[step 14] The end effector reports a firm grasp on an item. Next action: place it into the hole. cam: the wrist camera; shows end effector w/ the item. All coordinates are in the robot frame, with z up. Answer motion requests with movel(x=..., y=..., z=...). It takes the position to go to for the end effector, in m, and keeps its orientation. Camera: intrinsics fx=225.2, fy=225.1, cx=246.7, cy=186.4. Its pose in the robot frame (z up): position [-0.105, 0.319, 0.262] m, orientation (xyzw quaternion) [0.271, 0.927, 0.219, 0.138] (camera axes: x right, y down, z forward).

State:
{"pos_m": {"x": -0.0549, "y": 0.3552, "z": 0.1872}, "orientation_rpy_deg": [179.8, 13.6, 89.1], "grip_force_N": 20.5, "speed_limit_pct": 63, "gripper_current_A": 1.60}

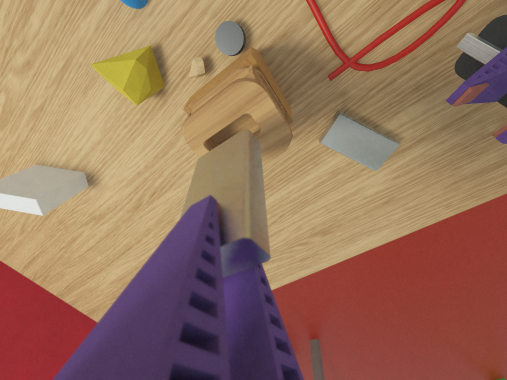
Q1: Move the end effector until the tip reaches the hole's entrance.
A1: movel(x=-0.0527, y=0.3523, z=0.1583)
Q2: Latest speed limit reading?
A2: 63%
